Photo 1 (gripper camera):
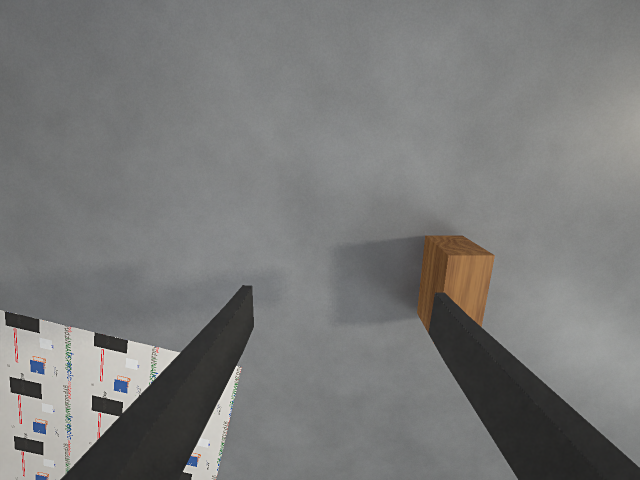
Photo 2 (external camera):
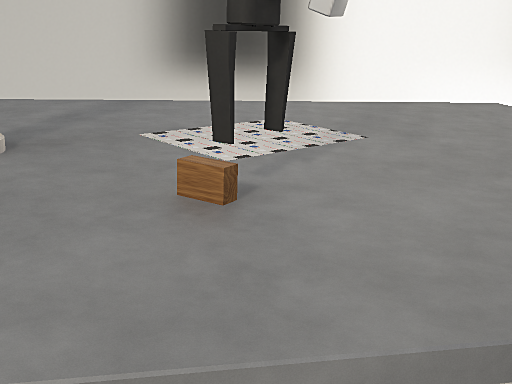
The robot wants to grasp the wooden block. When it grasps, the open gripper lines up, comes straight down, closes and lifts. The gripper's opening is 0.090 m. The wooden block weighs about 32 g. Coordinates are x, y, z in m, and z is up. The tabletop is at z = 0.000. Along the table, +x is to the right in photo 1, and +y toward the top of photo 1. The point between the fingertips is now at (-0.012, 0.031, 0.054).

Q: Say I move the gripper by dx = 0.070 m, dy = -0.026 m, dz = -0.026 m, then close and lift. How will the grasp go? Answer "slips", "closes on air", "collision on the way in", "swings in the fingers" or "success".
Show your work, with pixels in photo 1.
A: Open fingertips: (379, 324) and (527, 330)
Their height above the table: 0.028 m
Way in: clear.
The fingers overlap it by 0.010 m from their tips.
Width at the pads: 0.024 m
Once gripped, the pads press on it head-on.
Weight: about 32 g
Center of mass: (450, 288), 0.021 m horizontally from the middle of where it's gripped
The pads can hold that.
Answer: success

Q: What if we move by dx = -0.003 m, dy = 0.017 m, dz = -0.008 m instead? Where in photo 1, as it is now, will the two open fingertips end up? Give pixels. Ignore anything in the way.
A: (248, 269) and (423, 275)
